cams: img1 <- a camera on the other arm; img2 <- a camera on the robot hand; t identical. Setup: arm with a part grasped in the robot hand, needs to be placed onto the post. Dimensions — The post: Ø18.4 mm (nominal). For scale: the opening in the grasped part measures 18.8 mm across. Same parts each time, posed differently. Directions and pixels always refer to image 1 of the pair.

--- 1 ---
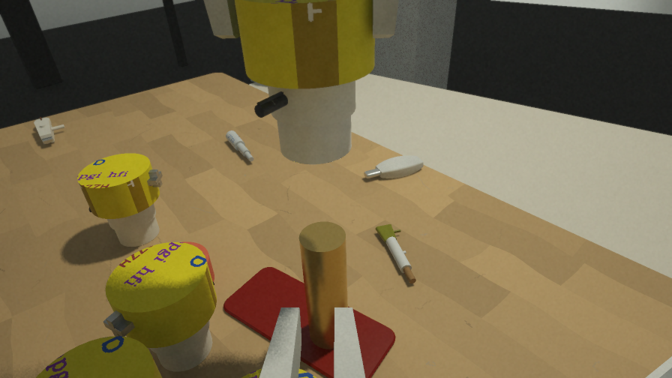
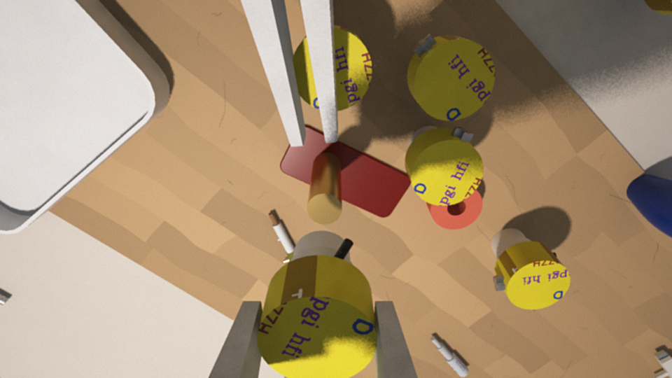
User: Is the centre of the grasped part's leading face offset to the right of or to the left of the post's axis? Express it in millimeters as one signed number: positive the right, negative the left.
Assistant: 0.0
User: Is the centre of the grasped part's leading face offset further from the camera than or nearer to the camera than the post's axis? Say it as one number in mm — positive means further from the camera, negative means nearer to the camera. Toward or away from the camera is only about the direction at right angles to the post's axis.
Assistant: 0.0
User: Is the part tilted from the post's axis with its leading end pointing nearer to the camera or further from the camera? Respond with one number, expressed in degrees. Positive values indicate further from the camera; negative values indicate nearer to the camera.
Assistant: 0
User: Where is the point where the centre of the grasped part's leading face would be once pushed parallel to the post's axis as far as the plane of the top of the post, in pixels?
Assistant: [322, 236]
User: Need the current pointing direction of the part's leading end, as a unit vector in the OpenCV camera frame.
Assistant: [0.04, 0.83, 0.56]

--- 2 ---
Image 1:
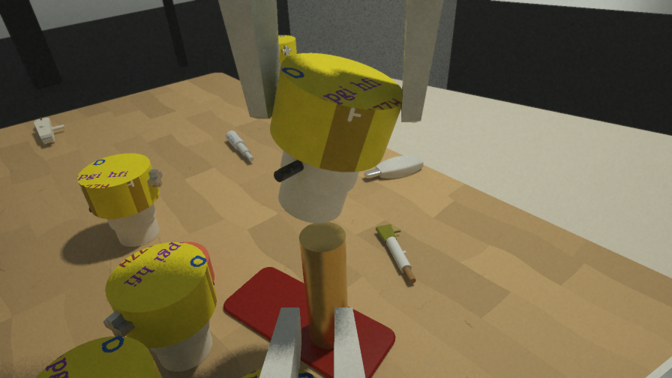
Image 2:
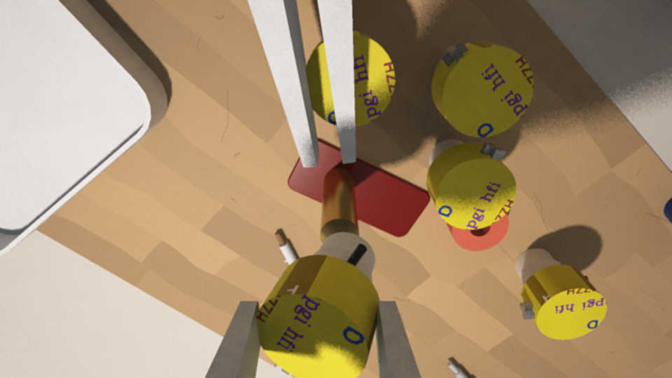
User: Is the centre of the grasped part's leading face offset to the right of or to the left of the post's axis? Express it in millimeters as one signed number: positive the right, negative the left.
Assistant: -3.5
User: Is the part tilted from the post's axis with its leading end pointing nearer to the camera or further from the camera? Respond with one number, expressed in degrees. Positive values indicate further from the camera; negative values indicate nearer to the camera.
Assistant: 4
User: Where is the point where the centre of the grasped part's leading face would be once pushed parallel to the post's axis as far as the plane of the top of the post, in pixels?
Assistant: [313, 236]
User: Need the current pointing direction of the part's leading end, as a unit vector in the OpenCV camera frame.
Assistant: [-0.25, 0.78, 0.57]
